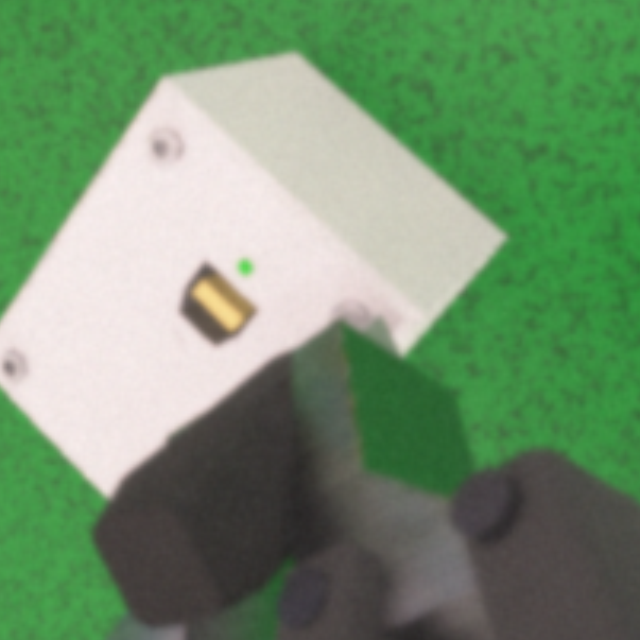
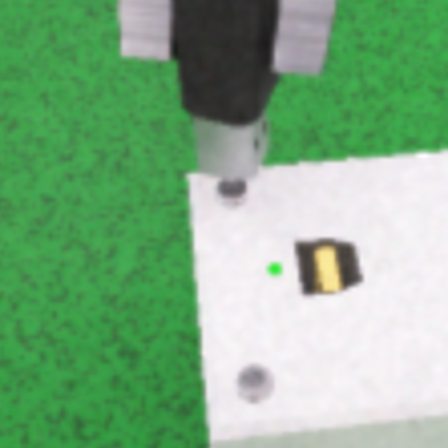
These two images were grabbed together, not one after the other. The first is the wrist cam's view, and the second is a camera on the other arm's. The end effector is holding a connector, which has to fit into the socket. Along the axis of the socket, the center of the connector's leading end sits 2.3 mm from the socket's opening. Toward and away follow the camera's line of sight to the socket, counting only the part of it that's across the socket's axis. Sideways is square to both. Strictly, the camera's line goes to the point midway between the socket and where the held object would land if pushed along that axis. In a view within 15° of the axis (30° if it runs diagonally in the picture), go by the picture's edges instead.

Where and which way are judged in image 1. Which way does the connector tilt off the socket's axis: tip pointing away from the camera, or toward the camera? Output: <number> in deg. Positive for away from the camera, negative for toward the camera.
1.3

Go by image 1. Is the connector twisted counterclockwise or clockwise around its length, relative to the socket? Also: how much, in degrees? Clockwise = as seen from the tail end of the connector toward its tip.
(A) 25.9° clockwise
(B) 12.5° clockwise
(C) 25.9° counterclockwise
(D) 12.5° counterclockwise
A

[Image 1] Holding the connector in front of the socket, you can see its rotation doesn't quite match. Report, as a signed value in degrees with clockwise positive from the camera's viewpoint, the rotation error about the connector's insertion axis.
+25.9 degrees

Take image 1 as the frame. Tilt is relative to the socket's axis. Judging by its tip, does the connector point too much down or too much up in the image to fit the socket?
up

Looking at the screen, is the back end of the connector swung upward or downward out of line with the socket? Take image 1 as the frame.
downward

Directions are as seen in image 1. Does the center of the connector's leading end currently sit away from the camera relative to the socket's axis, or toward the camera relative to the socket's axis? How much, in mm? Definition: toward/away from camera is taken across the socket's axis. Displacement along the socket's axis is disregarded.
14 mm toward

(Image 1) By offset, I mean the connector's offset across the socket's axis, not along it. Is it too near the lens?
Yes
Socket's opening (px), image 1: (214, 307)
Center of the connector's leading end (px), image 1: (368, 357)
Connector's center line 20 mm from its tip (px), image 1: (297, 430)
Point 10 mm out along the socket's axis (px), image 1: (169, 333)
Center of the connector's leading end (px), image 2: (235, 159)
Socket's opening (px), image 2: (328, 265)
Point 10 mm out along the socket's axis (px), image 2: (332, 214)
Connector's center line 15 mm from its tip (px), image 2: (230, 75)
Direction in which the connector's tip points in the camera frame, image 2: [-0.01, 0.71, 0.70]
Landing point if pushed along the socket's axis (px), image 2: (235, 171)
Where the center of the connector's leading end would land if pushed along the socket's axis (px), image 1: (376, 350)

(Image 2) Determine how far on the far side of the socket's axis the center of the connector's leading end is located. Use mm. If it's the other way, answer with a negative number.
15

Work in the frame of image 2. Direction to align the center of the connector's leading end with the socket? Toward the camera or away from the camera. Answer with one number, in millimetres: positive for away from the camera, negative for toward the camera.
-15
